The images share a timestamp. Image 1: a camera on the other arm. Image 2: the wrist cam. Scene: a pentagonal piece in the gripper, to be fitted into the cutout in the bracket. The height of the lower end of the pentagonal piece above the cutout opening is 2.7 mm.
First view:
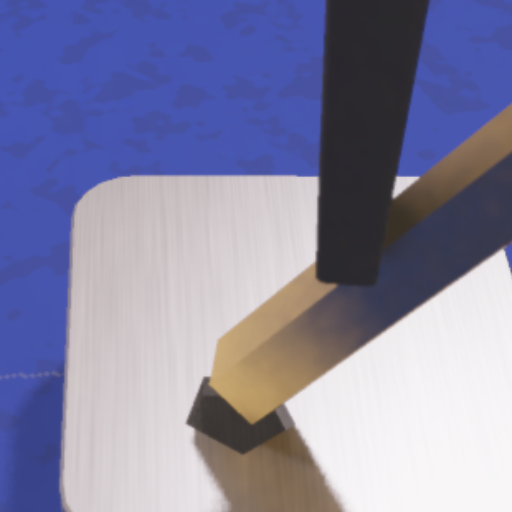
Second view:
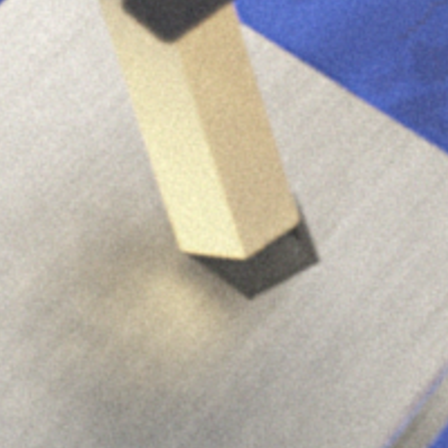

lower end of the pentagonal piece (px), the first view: (243, 382)
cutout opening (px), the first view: (239, 410)
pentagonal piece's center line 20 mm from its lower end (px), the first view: (371, 286)
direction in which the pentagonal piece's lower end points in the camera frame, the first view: [-0.54, 0.46, 0.70]
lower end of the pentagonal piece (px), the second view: (240, 229)
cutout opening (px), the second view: (251, 236)
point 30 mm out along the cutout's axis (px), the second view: (286, 13)
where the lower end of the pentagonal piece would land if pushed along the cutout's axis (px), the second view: (237, 246)
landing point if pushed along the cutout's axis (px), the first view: (241, 399)

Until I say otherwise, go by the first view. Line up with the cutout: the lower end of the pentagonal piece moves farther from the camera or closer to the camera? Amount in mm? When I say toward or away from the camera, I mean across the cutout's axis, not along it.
1.5 mm closer

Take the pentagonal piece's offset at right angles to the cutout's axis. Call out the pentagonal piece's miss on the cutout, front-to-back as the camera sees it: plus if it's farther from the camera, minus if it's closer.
+1.5 mm

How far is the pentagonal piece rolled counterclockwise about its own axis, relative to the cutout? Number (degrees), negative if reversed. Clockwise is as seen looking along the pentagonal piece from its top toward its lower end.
+9

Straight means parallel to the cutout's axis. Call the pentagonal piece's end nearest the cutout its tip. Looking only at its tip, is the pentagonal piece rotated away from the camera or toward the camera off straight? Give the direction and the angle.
Away from the camera, 6°

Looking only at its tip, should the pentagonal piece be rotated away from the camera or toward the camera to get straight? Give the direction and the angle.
Toward the camera, 6°

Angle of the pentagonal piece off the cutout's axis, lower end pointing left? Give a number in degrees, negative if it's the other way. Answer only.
+33

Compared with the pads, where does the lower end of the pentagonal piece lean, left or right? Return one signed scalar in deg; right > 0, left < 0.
-34
